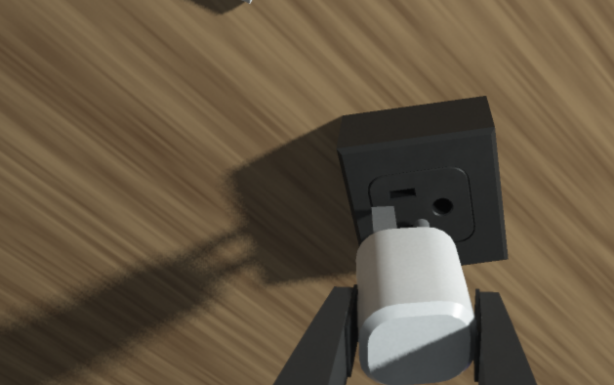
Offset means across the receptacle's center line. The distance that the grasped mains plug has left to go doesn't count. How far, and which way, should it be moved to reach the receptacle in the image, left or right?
6.4 mm right
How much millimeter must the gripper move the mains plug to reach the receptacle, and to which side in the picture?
6.4 mm to the right
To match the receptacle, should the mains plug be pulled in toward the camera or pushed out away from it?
Pulled in
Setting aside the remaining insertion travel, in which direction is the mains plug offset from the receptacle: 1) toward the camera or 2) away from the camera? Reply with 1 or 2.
2
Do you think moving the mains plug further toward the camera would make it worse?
No
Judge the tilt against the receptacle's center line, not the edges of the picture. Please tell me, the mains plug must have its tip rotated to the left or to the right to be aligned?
To the right.
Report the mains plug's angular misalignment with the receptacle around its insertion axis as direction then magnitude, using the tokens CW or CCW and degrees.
CW 9
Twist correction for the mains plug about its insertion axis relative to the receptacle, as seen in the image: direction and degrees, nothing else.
counterclockwise 9°
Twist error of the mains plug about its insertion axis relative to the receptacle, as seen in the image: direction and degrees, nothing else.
clockwise 9°
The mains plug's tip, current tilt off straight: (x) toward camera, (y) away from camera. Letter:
y
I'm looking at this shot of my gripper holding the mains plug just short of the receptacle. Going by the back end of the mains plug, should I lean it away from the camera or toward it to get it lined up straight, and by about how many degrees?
Away from the camera, 4°
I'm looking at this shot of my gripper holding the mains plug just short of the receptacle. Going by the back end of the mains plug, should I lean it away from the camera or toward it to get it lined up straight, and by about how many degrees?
Away from the camera, 4°
